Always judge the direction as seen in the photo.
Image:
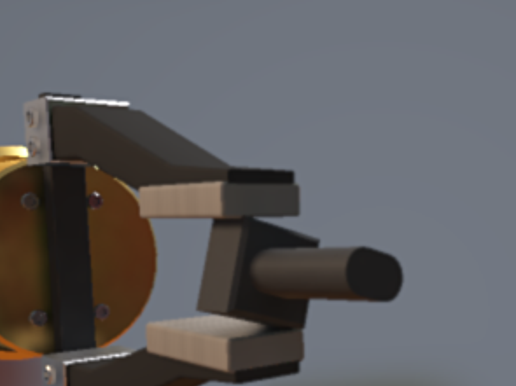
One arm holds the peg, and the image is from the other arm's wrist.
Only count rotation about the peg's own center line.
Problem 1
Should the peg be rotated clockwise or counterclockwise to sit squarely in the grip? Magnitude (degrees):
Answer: counterclockwise, 16°
